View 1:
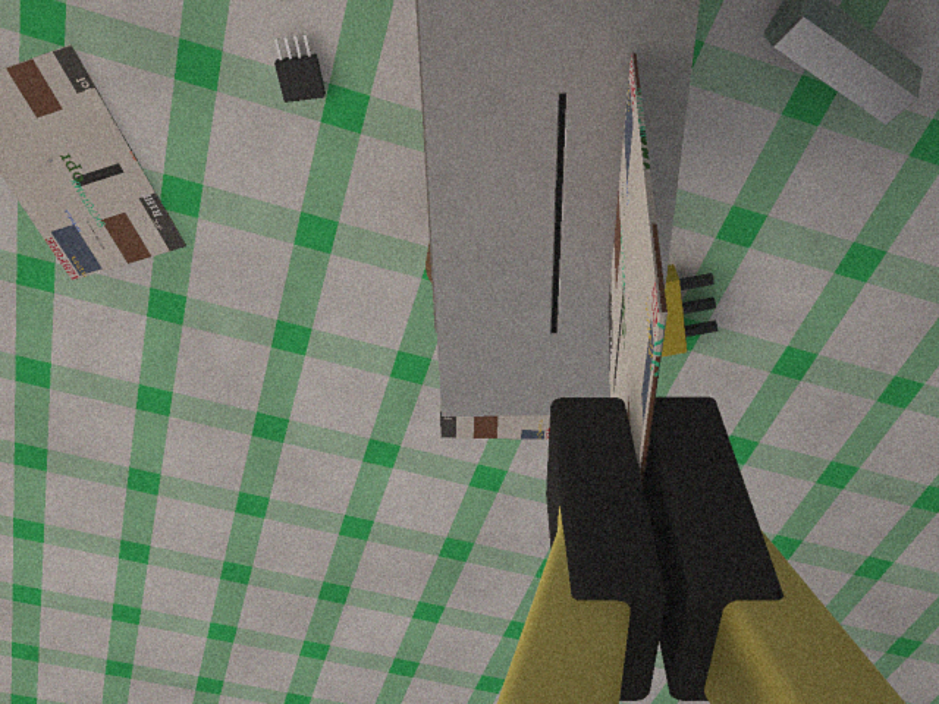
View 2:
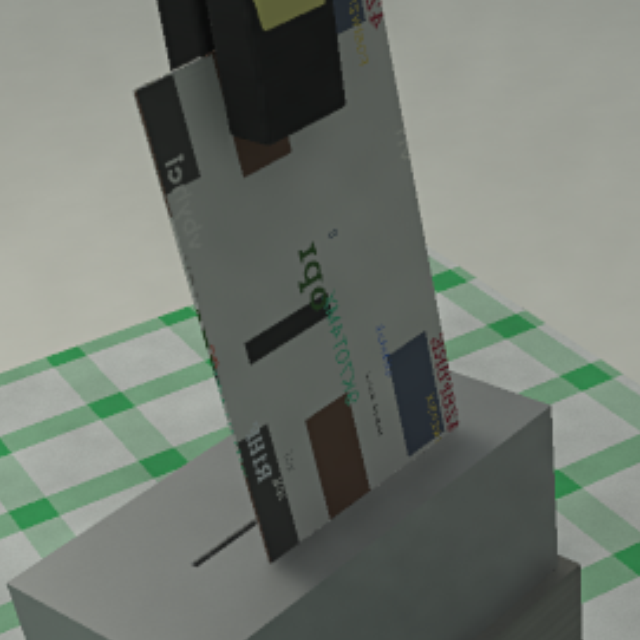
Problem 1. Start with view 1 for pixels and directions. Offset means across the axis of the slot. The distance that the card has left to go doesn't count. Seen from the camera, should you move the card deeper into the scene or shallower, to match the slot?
Deeper
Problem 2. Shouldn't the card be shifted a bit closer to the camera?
No
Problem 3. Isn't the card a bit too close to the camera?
Yes
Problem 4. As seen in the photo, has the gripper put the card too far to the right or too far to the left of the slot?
It has put it too far to the right.
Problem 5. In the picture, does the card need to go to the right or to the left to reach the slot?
It needs to go to the left.
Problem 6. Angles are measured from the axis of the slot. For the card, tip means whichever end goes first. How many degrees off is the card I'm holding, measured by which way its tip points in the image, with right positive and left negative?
6°
